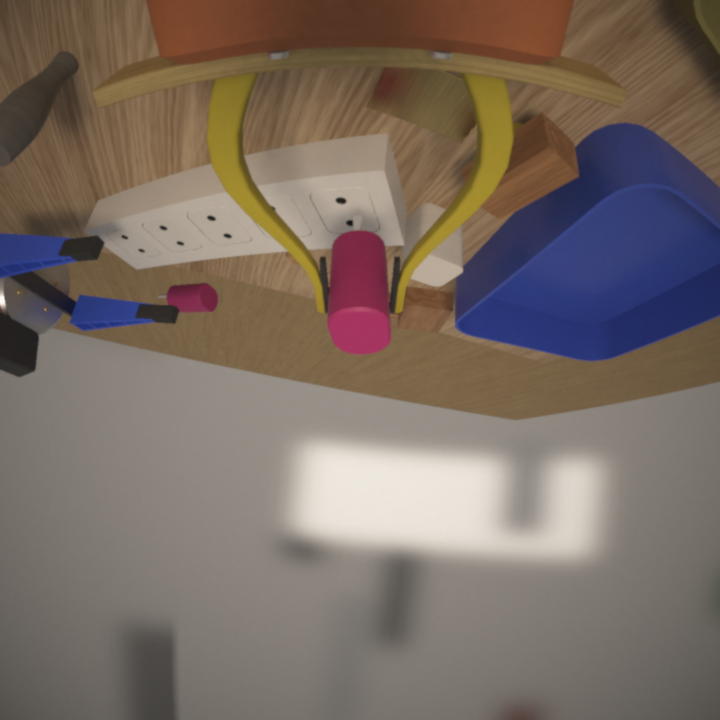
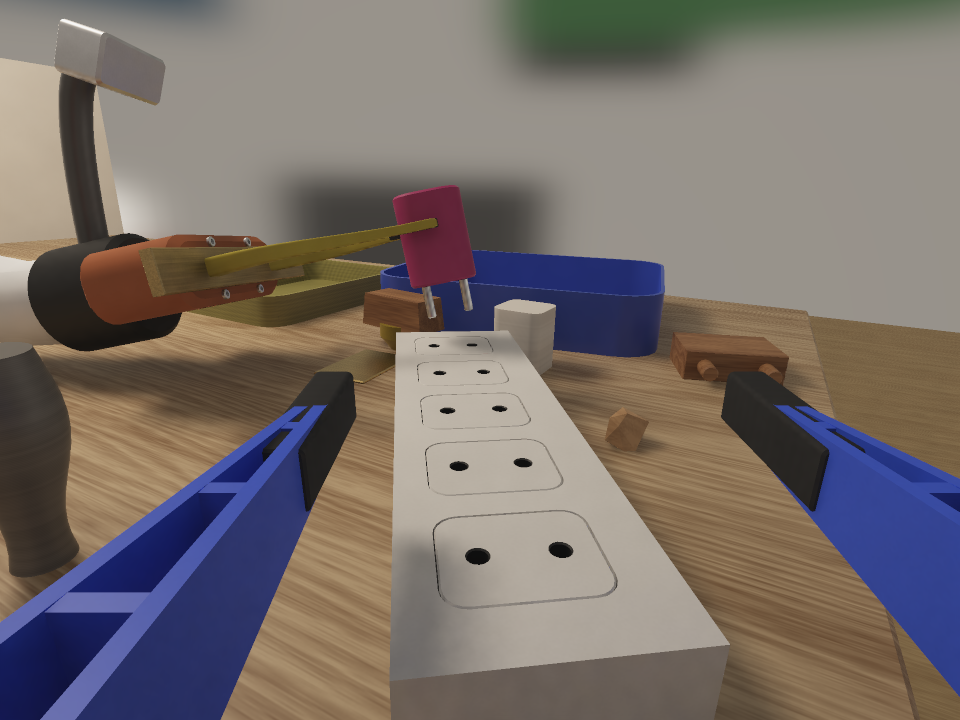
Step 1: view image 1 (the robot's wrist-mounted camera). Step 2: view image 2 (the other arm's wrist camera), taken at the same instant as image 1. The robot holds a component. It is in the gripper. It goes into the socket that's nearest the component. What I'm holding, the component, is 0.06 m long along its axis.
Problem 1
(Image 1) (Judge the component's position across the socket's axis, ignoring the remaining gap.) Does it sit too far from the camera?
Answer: No.
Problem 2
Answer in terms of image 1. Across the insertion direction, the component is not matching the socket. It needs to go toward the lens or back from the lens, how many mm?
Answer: Back from the lens, 3 mm.
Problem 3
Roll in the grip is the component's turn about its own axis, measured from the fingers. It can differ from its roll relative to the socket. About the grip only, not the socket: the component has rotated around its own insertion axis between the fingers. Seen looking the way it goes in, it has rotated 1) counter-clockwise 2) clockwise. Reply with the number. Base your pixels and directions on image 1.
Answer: 1
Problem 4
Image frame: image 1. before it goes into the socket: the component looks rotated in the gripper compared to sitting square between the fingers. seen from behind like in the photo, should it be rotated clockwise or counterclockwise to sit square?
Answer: clockwise
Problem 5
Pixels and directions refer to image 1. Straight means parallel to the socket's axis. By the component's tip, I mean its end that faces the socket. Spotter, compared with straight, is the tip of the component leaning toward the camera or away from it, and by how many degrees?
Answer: Away from the camera, 14°
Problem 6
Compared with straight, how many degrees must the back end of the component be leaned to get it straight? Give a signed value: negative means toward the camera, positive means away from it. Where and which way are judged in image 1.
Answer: +14°
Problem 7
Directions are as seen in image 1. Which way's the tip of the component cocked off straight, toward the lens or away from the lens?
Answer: Away
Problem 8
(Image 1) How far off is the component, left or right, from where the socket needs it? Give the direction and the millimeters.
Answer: 8 mm right
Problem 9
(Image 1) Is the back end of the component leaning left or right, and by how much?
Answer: Right, 5°
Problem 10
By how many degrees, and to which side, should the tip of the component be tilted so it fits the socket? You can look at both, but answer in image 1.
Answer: 5° to the right
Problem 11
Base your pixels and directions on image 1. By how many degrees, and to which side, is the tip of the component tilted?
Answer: 5° to the left
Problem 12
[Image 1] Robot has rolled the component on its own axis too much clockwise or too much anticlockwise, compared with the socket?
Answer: clockwise
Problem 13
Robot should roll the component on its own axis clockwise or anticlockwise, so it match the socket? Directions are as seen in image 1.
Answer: anticlockwise
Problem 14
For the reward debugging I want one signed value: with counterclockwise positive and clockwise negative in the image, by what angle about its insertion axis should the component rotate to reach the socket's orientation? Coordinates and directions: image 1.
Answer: 6°
